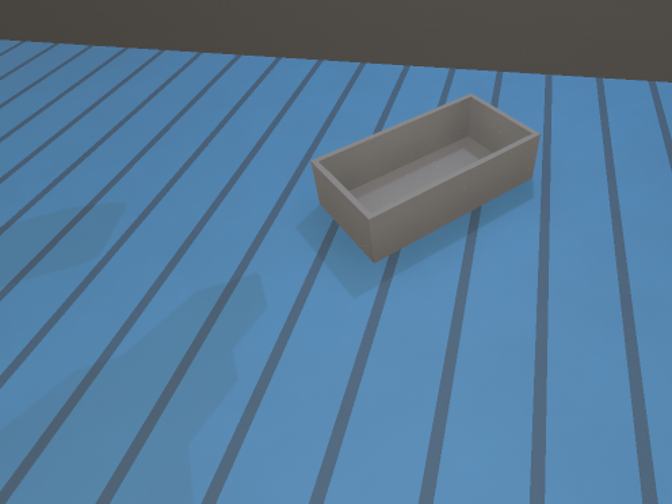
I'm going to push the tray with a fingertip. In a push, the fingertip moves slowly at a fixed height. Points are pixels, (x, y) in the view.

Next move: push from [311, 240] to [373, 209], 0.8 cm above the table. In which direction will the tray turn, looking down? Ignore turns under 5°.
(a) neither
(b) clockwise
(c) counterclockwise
a
